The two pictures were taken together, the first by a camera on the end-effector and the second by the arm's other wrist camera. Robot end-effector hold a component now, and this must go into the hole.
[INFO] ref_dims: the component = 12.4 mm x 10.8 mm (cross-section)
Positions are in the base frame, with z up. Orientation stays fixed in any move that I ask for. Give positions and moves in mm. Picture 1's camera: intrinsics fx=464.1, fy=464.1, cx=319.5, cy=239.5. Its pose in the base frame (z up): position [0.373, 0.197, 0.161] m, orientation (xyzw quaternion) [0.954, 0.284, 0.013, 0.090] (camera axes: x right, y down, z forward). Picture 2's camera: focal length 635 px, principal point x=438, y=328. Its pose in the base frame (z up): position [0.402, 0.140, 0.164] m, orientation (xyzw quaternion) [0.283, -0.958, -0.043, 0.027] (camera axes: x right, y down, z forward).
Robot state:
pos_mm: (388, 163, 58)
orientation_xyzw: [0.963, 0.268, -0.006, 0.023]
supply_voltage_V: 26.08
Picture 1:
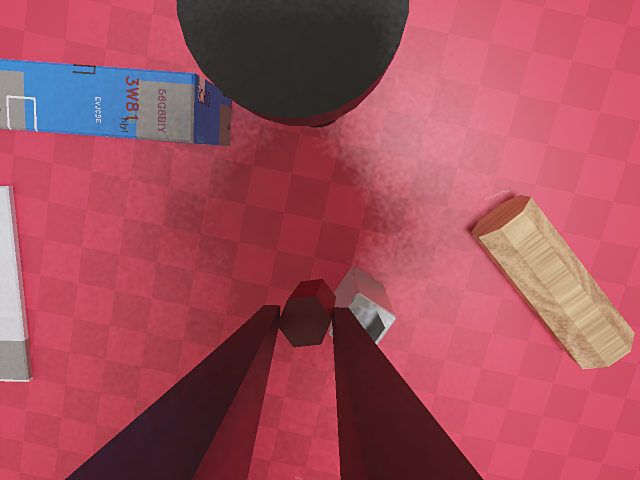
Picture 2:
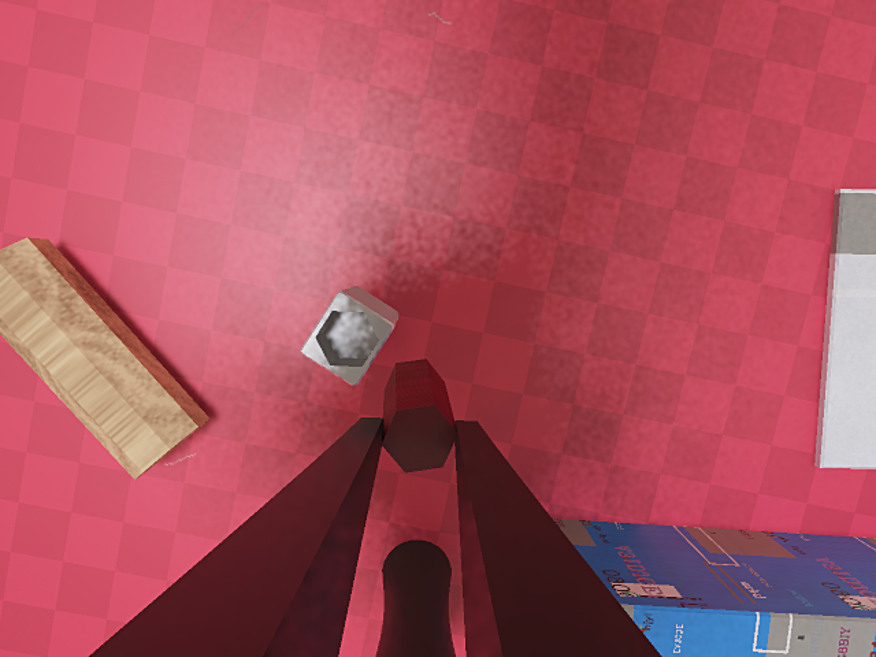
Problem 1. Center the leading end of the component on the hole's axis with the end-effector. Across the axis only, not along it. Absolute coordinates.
(405, 163, 58)

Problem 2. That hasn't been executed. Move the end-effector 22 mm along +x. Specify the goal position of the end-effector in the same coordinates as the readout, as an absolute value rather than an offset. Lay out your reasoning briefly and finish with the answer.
Now at (388, 163, 58)
Move by (22, 0, 0)
x: 388 + 22 = 410
y: 163 + 0 = 163
z: 58 + 0 = 58
Answer: (410, 163, 58)
